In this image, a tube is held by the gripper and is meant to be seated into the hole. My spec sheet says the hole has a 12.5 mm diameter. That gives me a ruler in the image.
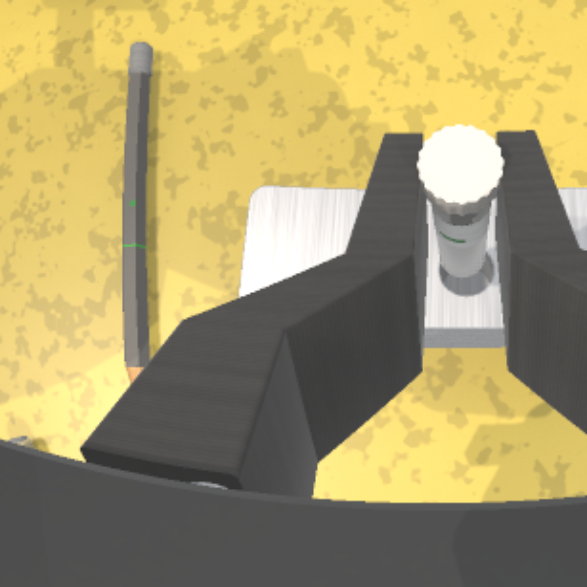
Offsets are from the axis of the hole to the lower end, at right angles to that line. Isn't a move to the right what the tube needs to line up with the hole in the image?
Yes
